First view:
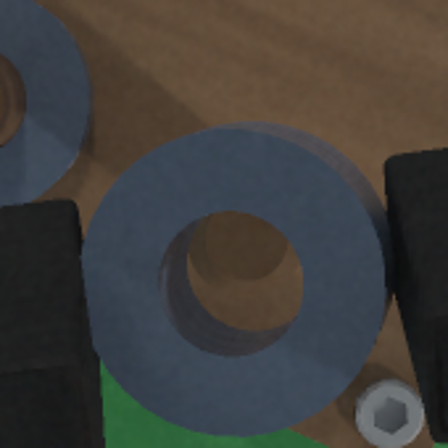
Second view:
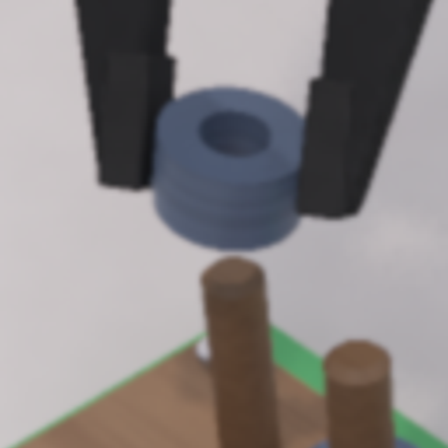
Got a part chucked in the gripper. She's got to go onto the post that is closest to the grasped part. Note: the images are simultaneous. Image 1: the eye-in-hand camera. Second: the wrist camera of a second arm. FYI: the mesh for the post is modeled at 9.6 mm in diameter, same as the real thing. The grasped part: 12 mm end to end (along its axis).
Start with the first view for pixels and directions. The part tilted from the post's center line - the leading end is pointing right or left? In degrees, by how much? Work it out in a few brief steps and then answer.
Leading end at [253, 263]
10 mm back along its center line: [235, 280]
If it were straight, that would be at [259, 276]
The difference has a component of 24.1 px left
At about 14.4 px/mm, that's 24.1 / 14.4 = 1.7 mm
Its tail end leans asin(1.7 / 10) = 10° that way, so its leading end points right
Answer: 10° right
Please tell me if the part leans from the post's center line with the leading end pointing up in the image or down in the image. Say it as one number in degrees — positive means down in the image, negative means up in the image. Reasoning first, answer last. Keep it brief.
Leading end at [253, 263]
10 mm back along its center line: [235, 280]
If it were straight, that would be at [259, 276]
The difference has a component of 3.6 px down in the image
At about 14.34 px/mm, that's 3.6 / 14.34 = 0.3 mm
Its tail end leans asin(0.3 / 10) = 2° that way, so its leading end points up in the image
Answer: -2
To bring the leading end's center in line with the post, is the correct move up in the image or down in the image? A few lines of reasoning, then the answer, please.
Leading end at [253, 263], post at [246, 239]
Gap along the axis ≈ 10.8 mm
Pushed straight on, it lands at [248, 251]
Its miss has a component of 12.0 px down in the image
Scale that way ≈ 12.55 px/mm
Offset = 12.0 / 12.55 = 1.0 mm
Answer: up
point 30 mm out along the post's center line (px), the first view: [262, 275]
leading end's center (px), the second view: [227, 204]
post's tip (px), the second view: [232, 269]
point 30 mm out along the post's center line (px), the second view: [214, 91]
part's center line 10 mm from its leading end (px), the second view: [233, 147]
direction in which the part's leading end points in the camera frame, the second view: [-0.15, 0.66, 0.74]
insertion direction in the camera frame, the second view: [0.02, 0.69, 0.72]
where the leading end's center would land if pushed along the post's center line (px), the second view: [234, 265]
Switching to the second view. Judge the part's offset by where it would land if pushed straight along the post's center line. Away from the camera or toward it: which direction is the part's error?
Away from the camera.
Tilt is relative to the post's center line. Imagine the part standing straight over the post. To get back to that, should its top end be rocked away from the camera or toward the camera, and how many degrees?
Away from the camera, 3 degrees.
